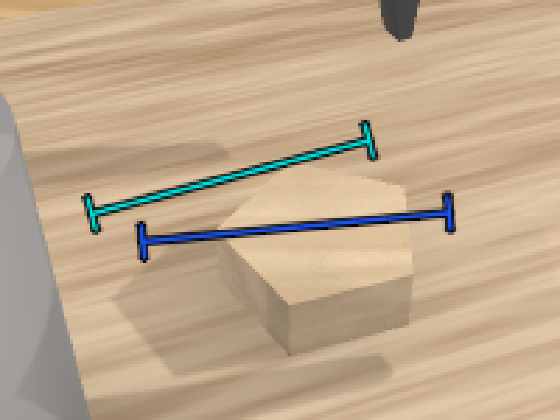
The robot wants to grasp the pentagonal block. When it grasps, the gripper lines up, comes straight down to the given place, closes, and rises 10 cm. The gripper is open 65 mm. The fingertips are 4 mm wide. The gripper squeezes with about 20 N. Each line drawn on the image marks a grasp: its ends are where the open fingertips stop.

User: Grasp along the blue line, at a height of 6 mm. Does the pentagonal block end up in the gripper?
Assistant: Yes
